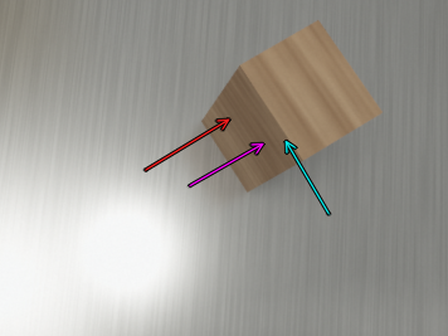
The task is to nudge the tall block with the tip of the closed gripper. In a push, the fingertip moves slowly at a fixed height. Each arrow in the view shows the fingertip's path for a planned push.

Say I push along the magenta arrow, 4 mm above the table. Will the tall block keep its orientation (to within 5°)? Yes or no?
No
